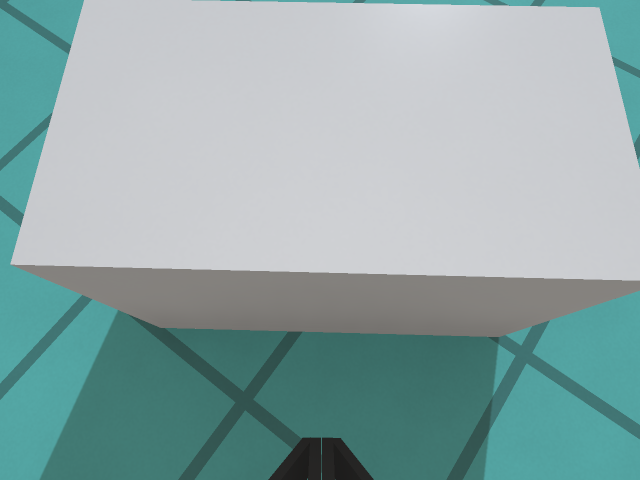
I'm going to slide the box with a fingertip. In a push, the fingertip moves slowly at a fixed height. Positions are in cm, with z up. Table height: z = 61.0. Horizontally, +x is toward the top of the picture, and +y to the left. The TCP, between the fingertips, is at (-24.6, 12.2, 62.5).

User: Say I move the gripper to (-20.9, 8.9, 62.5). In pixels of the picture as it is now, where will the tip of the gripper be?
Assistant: (464, 277)

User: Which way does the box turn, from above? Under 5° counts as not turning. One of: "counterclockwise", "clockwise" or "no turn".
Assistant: counterclockwise

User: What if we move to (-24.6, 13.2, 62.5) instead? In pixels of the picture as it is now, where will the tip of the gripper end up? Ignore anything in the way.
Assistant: (277, 452)
